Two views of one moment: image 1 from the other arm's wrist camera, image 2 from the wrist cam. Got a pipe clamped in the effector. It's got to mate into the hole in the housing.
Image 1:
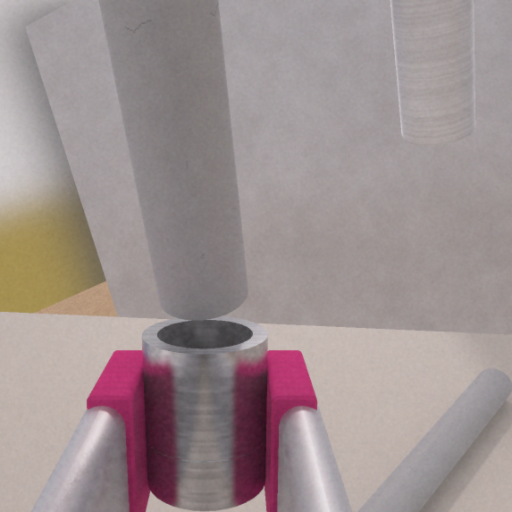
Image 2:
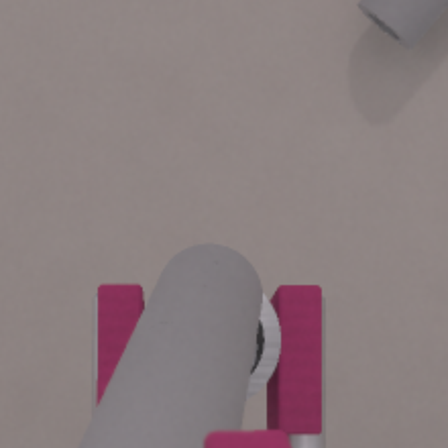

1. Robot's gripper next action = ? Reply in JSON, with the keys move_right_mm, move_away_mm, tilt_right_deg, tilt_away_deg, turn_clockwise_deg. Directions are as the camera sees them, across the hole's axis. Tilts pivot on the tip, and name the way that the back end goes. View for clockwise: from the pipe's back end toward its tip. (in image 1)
{"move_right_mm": 0.2, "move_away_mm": -6.3, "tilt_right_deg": 7, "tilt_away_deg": 19, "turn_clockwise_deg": 0}
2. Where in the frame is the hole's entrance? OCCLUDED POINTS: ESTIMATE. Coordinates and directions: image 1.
(205, 333)
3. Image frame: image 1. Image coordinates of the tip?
(203, 294)
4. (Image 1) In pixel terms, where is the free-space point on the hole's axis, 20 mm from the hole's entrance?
(203, 216)
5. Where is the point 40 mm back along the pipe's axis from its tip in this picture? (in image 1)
(168, 62)
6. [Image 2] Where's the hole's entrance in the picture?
(211, 339)
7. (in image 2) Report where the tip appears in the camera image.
(209, 295)
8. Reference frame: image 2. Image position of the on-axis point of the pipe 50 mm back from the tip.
(178, 393)
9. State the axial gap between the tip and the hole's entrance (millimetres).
5.4 mm
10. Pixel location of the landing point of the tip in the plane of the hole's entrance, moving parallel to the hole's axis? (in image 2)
(208, 299)
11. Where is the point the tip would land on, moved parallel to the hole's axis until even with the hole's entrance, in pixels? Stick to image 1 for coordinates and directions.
(204, 322)
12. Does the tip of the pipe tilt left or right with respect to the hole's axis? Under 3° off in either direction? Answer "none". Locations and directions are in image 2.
Right
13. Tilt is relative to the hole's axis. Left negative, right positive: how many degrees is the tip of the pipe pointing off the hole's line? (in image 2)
6°
